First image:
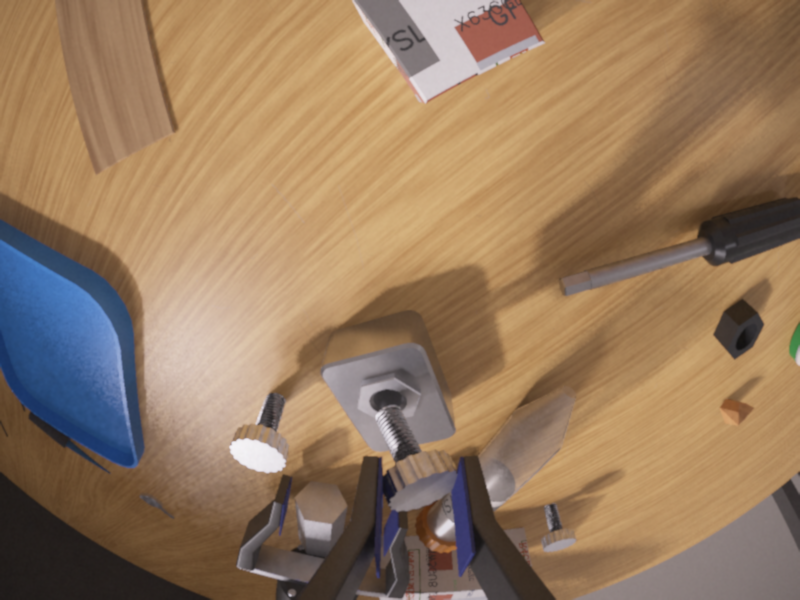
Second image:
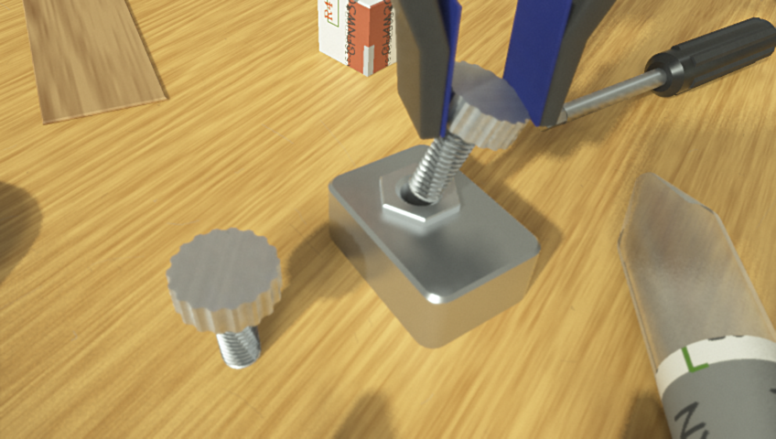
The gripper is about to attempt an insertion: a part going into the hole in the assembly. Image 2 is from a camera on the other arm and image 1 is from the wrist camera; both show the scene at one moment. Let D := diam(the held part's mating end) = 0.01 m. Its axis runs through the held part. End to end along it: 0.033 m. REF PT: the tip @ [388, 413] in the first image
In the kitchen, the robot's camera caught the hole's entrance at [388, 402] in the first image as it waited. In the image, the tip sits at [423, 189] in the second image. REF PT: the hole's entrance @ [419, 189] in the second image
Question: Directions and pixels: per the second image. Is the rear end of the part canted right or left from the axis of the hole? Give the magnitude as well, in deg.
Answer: Right, 21.2 degrees

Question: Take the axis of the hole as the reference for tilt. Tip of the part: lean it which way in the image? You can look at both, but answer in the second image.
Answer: Right

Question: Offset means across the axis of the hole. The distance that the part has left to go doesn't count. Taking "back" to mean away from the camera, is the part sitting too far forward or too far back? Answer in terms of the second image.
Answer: too far forward

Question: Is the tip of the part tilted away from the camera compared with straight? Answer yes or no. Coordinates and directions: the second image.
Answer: no

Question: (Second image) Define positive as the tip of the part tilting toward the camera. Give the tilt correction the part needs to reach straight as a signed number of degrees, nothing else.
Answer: -4.7

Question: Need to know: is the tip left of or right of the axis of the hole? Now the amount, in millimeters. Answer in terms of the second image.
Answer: Right, 1 mm
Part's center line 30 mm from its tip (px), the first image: [421, 484]
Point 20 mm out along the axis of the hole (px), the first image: [386, 447]
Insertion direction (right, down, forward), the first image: [0.01, -0.53, 0.85]
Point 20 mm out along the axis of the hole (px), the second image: [426, 130]
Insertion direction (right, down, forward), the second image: [-0.05, 0.71, 0.70]
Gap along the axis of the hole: 3 mm
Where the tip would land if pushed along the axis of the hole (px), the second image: [422, 197]
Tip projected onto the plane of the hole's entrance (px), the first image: [388, 408]
